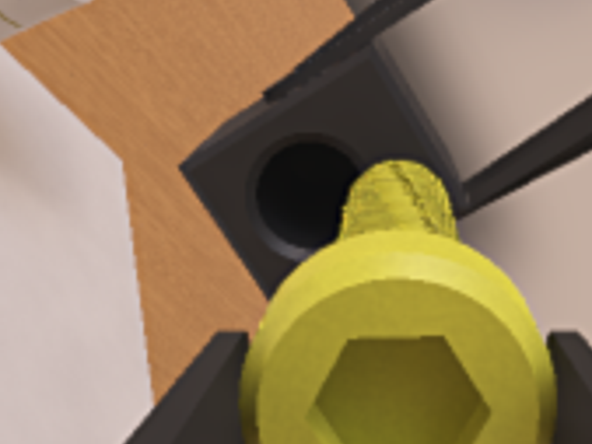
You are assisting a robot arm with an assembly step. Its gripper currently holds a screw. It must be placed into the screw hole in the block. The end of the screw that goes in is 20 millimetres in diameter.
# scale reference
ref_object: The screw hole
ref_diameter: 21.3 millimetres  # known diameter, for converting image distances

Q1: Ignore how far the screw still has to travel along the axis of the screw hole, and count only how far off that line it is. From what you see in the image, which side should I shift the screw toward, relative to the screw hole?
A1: The left
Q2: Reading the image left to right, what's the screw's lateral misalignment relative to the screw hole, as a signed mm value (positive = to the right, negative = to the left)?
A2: +16.9 mm
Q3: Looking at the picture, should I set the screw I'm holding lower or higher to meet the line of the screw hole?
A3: higher
